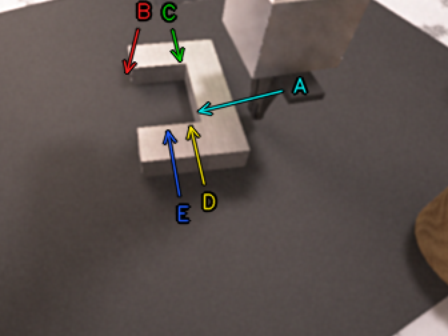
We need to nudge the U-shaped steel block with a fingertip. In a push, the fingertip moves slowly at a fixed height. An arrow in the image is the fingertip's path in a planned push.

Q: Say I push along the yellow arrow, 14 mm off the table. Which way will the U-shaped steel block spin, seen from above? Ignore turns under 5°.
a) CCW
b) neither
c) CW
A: b
